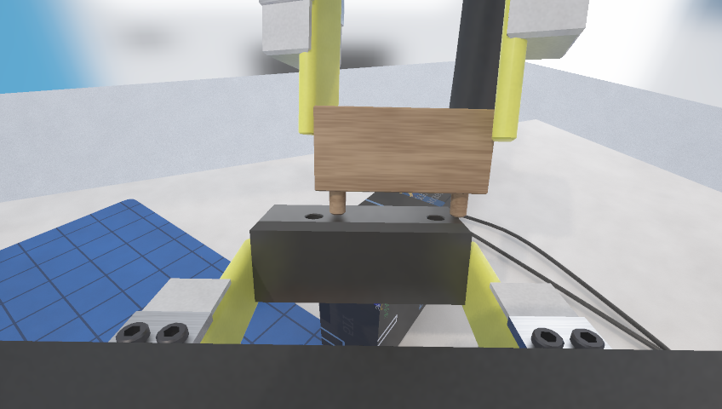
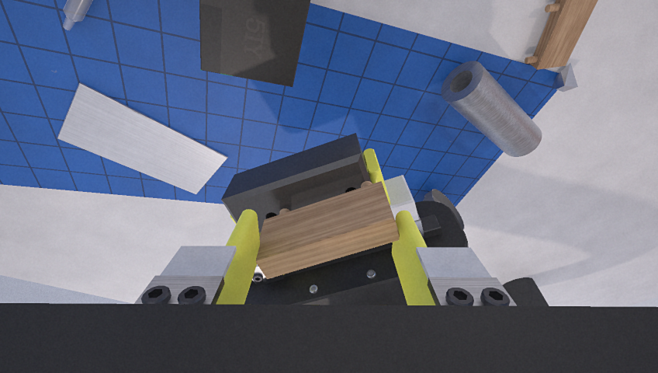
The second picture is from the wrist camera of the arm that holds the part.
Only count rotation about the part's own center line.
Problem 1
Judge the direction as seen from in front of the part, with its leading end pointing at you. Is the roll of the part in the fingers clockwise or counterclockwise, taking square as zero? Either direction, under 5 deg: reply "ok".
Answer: Clockwise
